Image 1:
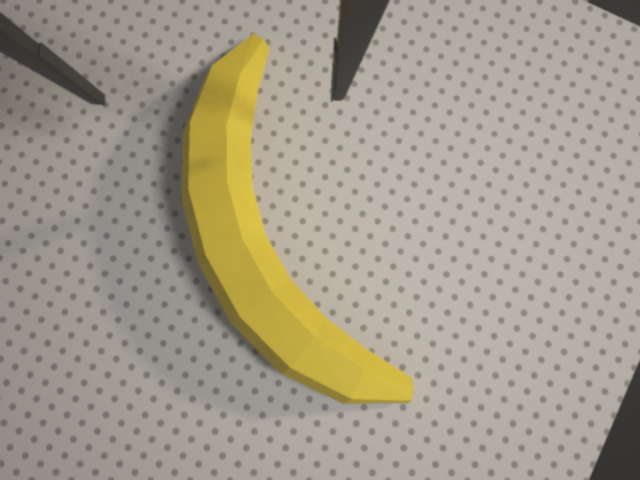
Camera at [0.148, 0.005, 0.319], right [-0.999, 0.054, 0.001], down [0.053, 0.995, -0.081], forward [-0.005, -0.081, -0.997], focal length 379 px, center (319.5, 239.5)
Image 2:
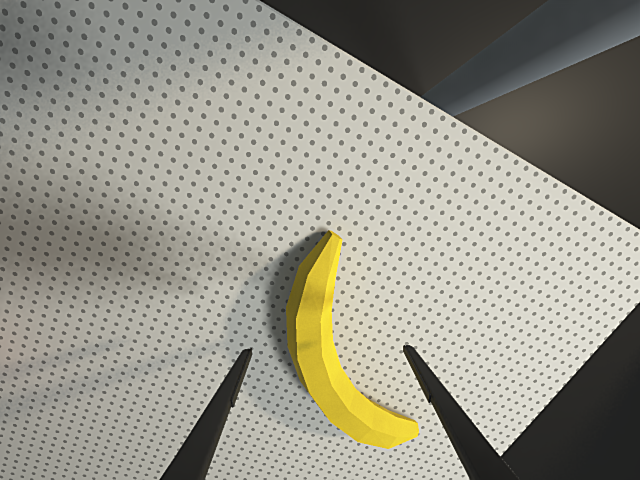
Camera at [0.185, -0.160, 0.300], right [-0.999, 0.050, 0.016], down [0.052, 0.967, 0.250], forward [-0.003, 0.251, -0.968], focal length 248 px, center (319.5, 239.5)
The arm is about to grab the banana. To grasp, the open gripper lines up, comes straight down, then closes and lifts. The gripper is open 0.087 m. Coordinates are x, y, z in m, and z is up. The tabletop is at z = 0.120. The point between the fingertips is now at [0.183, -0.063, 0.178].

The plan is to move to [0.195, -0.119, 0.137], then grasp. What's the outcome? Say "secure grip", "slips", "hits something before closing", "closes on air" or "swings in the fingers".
closes on air
